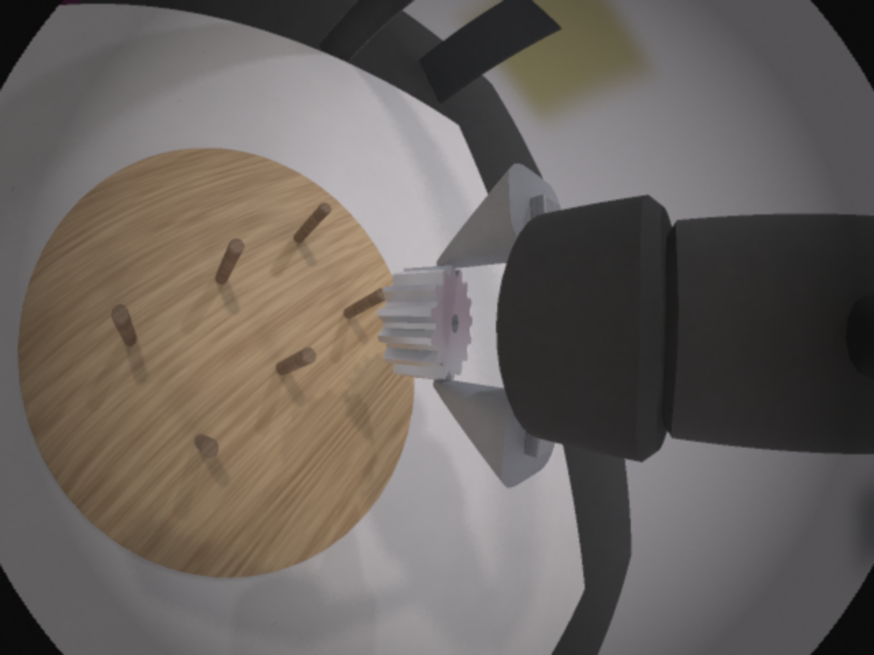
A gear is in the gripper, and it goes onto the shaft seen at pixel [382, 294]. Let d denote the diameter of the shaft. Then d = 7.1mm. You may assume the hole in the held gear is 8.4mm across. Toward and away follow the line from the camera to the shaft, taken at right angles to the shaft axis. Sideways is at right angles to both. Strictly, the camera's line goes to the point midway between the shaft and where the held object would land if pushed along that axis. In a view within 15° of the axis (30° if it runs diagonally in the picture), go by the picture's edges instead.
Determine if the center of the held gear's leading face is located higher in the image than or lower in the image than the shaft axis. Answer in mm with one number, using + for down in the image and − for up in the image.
18
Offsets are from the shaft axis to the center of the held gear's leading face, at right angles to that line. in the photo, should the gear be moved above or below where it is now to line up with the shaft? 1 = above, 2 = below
1
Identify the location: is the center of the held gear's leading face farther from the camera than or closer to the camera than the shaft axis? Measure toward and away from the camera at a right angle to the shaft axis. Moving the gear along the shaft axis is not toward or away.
Closer
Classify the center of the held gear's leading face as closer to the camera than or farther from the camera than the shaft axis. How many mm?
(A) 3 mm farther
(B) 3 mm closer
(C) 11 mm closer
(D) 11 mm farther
C
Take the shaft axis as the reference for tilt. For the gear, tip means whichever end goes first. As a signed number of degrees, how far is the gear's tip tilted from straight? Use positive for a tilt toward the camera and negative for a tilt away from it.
+10°
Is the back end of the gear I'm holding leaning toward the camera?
No.
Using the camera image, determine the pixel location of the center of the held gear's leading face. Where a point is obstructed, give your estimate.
(408, 322)
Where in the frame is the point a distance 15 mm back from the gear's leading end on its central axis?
(437, 323)
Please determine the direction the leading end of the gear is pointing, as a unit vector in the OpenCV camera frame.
[-0.91, -0.03, 0.41]
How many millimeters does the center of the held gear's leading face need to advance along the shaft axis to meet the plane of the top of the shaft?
18 mm
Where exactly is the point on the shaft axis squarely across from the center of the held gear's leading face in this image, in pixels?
(406, 281)
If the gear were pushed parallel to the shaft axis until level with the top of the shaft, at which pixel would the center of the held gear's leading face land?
(383, 332)
